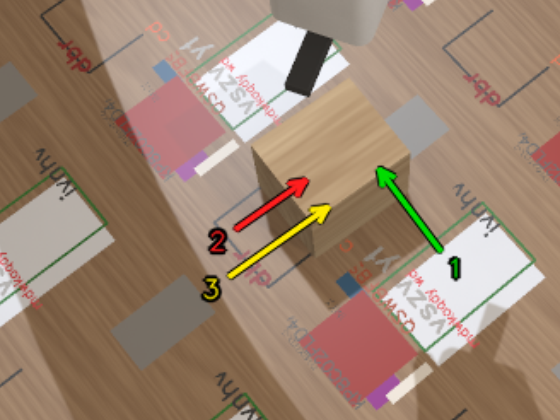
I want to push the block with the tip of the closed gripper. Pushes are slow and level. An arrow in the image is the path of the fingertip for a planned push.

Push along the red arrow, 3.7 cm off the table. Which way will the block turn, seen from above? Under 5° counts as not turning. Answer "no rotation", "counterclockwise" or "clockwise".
no rotation
